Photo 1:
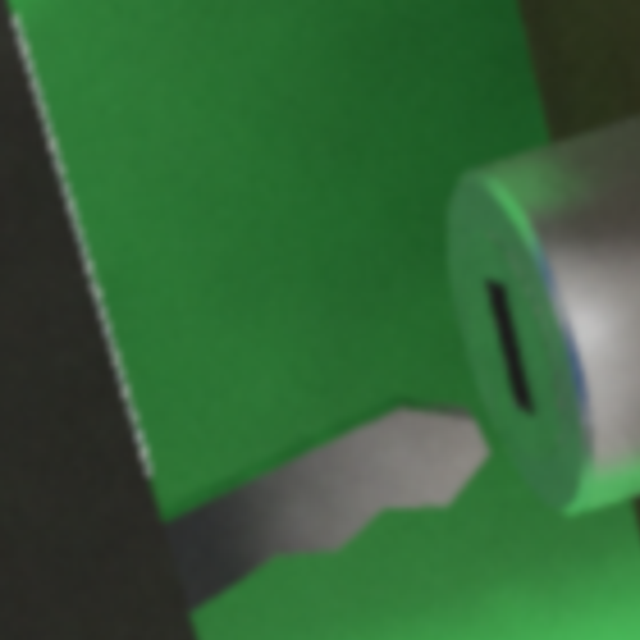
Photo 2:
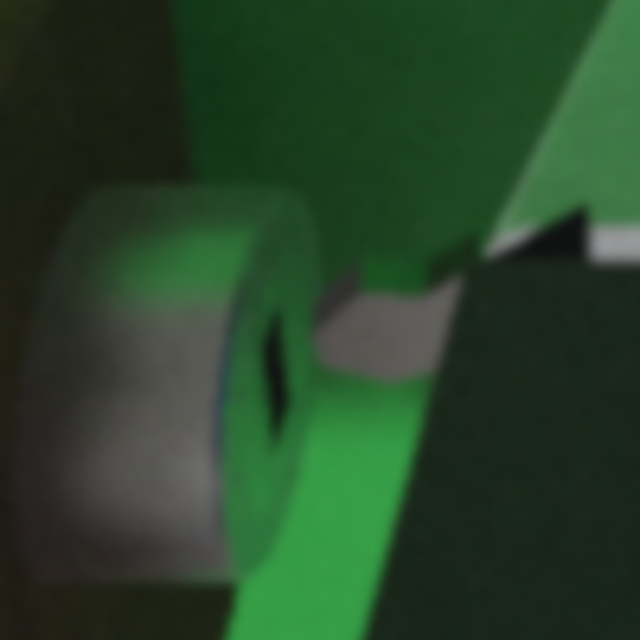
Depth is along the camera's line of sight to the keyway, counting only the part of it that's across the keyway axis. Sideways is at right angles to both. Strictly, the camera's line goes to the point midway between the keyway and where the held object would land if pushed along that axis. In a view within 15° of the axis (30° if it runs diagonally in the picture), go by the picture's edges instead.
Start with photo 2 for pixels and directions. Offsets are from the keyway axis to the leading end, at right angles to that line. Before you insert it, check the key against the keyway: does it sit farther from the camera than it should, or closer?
Closer
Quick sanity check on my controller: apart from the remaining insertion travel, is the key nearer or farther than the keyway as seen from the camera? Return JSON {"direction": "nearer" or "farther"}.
{"direction": "nearer"}
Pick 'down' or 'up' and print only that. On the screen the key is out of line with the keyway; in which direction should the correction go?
down
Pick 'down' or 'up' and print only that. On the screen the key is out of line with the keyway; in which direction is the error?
up
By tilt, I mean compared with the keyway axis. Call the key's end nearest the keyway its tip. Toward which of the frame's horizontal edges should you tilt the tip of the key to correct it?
Toward the top edge
